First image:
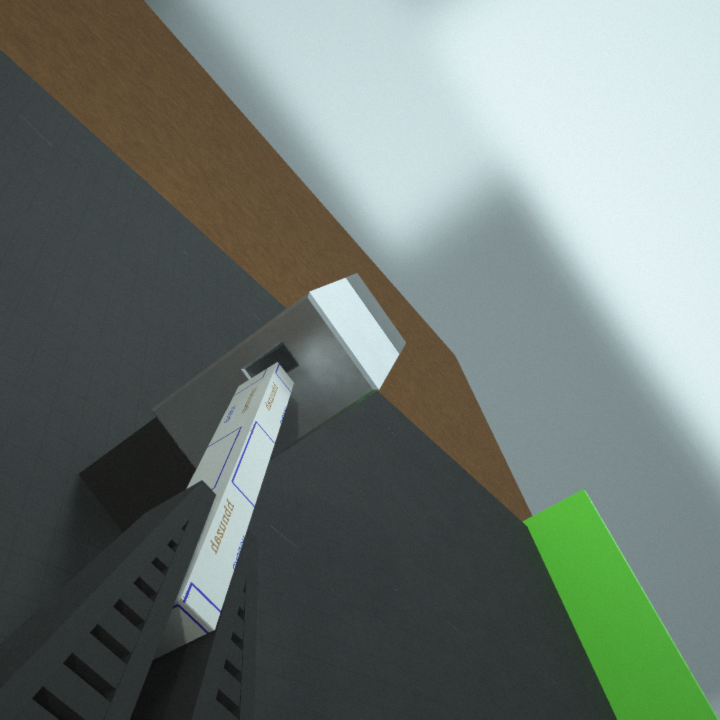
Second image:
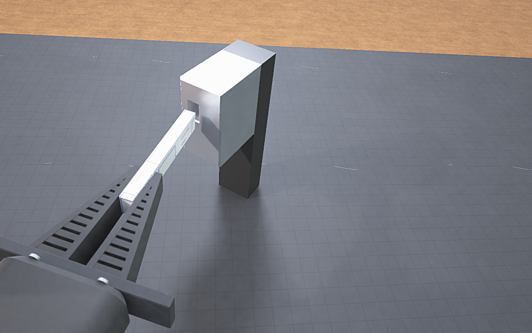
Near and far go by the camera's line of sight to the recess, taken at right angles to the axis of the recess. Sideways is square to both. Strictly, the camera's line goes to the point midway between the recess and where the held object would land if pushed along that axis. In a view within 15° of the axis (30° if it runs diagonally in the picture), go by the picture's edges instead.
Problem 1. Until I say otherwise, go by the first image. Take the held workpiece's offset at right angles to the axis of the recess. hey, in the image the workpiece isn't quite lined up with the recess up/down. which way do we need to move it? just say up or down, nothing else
up
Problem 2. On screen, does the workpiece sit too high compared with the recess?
No
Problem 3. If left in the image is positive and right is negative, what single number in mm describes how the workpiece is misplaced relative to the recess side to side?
-1.3 mm
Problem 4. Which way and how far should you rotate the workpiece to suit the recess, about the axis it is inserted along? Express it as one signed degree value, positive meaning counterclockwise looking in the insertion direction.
+3°
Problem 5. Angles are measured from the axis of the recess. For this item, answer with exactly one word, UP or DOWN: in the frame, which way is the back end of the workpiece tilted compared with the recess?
DOWN
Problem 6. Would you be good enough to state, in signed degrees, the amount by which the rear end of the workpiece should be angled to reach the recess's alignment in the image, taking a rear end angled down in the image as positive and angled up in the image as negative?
-12°
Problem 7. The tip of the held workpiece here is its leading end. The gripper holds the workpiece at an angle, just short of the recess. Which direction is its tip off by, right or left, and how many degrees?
Left, 8 degrees
